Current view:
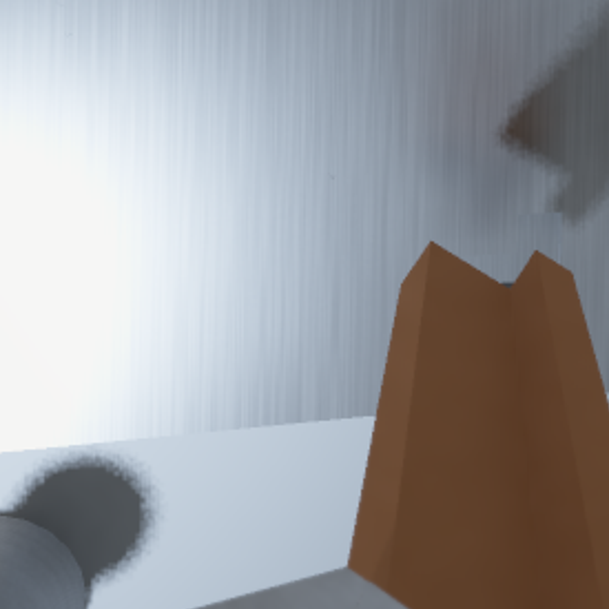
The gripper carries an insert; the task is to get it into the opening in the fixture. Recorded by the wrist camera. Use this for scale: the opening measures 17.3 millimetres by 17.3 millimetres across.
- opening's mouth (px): x=498, y=277
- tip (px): x=474, y=298
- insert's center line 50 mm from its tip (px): x=476, y=493
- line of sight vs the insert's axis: 17 degrees
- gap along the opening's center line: 24.5 mm
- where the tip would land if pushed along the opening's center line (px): x=474, y=227
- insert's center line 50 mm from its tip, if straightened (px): x=476, y=552

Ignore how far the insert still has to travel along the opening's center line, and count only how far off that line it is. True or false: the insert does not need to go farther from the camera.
False

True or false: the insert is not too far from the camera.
True

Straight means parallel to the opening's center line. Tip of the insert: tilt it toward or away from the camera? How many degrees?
Toward, 5°

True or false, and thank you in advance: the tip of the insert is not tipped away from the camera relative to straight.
False

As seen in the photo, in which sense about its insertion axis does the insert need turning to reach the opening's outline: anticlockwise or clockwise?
anticlockwise
